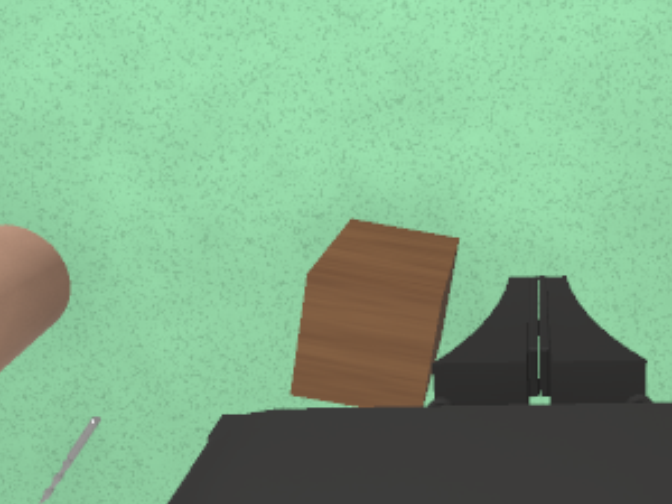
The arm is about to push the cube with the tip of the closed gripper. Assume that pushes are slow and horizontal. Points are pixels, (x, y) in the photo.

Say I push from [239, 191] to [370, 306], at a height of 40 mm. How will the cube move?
It slides, and turns clockwise by about 20° (seen from above).
